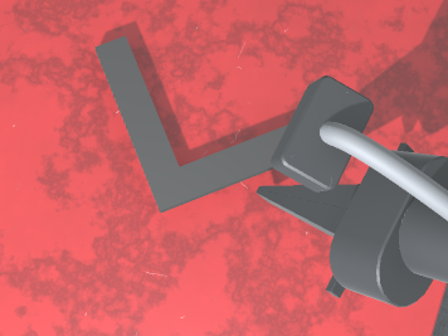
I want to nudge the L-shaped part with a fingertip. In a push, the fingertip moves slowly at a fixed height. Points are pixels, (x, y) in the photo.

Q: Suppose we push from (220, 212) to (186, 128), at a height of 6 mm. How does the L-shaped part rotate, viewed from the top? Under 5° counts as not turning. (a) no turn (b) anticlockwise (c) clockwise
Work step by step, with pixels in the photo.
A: In the photo, it goes mostly up.
The center of mass is at (188, 138).
The push's line passes through the center of mass.
Pushing up, through the center of mass, slides it with almost no turn.
Answer: a
